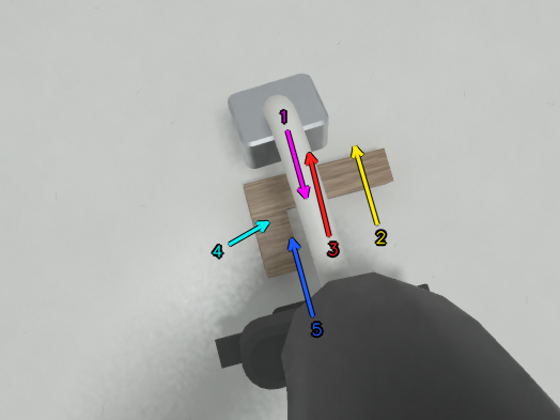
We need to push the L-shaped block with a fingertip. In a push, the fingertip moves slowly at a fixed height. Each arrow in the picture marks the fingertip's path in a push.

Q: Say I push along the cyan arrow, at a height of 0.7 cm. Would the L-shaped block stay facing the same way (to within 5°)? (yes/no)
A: yes
